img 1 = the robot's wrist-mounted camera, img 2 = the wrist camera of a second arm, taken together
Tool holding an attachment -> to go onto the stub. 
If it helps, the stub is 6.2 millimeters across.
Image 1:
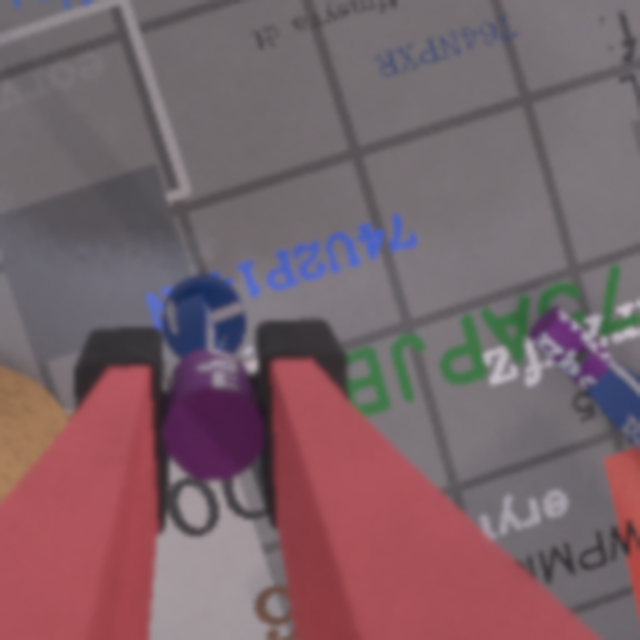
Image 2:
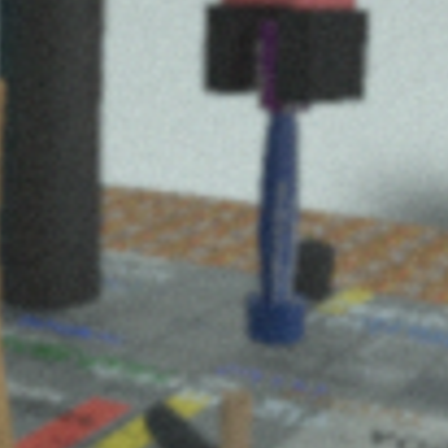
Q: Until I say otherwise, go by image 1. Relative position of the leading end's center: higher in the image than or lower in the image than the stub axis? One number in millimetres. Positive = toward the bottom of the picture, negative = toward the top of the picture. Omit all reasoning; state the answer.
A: -12

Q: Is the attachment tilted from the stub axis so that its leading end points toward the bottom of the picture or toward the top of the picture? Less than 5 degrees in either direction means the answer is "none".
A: none
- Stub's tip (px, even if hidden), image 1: [212, 380]
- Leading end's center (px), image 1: [203, 314]
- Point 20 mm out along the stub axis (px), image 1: [213, 411]
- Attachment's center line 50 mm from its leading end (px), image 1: [211, 401]
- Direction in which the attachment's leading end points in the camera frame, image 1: [0.01, -0.15, 0.99]
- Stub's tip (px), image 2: [236, 394]
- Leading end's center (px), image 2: [274, 336]
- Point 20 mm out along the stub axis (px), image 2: [238, 297]
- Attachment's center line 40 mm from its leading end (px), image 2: [282, 141]
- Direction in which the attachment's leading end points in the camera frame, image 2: [-0.06, 0.90, 0.43]
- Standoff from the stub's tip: 9 mm
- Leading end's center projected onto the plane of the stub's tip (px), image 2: [273, 378]
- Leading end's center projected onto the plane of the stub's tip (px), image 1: [203, 304]

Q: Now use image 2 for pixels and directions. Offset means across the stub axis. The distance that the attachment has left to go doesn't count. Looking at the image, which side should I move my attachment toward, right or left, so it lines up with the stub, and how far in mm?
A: Left, 7 mm

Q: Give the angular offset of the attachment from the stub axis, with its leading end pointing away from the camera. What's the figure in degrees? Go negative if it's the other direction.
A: 1
